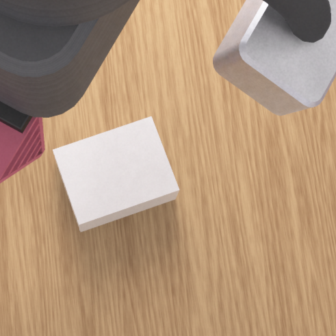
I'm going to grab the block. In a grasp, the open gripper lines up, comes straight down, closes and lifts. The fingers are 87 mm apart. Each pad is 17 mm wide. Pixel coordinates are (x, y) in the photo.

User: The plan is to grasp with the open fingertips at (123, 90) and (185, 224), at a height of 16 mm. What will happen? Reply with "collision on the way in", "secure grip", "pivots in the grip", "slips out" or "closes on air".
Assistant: secure grip
